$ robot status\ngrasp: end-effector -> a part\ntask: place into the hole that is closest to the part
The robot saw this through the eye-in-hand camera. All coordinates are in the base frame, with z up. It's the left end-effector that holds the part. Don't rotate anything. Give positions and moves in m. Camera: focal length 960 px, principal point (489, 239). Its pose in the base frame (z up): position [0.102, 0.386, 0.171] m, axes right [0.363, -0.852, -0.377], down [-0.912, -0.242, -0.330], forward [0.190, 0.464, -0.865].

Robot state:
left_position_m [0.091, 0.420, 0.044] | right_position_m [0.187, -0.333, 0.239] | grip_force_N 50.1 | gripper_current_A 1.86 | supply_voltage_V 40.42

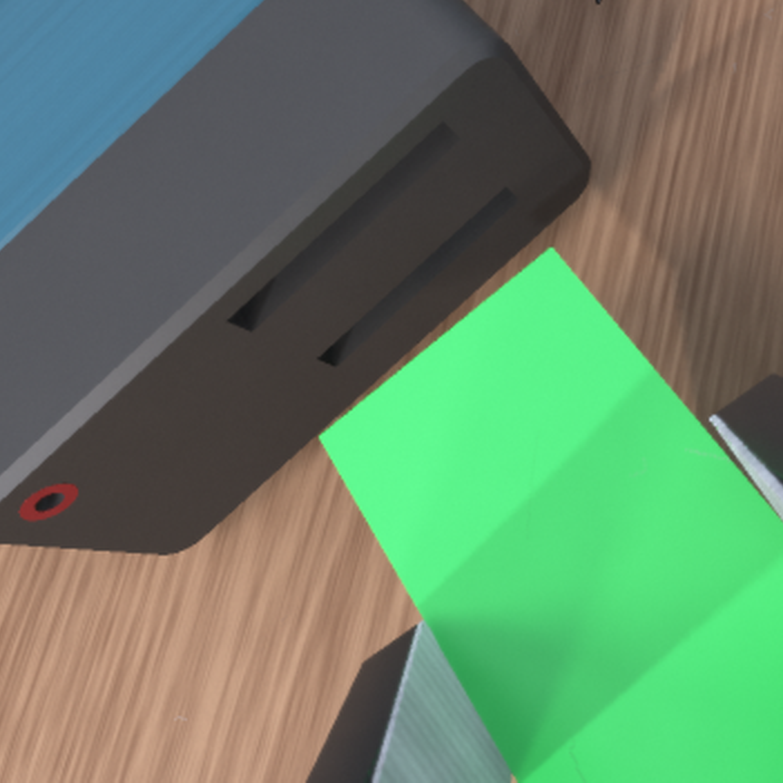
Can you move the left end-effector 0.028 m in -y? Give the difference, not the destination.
[0.000, -0.028, 0.000]
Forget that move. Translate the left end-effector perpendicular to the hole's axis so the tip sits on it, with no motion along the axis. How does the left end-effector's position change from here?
[0.000, 0.000, 0.006]
